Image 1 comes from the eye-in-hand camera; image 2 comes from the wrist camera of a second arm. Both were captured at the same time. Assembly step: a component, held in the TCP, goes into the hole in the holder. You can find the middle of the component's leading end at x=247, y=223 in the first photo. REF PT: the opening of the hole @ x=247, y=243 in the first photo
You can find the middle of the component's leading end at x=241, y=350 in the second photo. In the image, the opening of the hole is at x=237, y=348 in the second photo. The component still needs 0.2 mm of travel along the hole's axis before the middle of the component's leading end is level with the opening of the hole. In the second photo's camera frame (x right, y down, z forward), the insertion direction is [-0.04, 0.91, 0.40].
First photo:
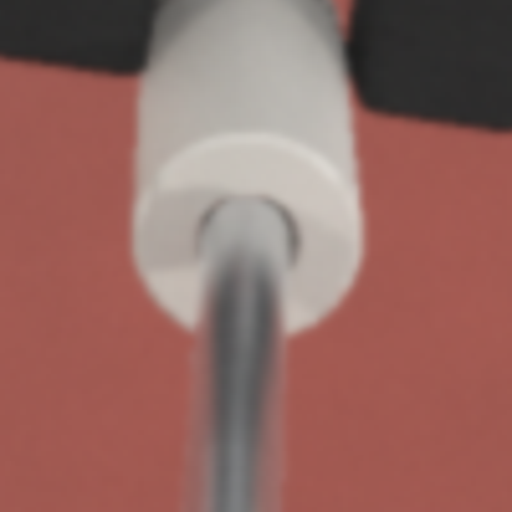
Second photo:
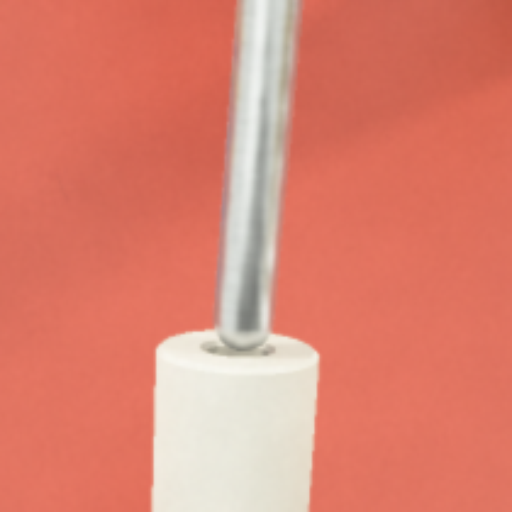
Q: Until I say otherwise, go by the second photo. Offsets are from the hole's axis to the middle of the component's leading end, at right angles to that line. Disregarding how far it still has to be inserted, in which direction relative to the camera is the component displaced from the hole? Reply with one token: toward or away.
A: toward
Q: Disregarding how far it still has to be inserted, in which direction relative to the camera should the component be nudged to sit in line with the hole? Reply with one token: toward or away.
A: away
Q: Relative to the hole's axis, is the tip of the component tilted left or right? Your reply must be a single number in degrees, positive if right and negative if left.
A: -2
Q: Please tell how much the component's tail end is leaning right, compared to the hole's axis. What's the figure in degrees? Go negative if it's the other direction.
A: +2
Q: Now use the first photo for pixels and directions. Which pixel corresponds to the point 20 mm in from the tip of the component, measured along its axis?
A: x=237, y=392
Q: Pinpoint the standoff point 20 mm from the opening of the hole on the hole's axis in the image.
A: x=252, y=415
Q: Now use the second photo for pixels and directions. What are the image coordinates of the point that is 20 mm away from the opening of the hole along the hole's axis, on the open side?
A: x=251, y=64
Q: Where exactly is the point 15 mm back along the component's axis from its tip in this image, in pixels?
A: x=258, y=139
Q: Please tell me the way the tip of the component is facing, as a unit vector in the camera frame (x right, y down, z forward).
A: [-0.07, 0.91, 0.40]
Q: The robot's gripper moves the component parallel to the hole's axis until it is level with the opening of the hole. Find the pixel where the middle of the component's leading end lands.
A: x=241, y=352
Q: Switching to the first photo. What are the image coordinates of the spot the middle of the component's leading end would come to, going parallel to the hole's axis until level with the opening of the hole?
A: x=247, y=221
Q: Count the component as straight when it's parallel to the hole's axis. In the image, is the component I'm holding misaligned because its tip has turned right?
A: Yes
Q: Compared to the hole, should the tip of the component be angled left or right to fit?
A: Left.
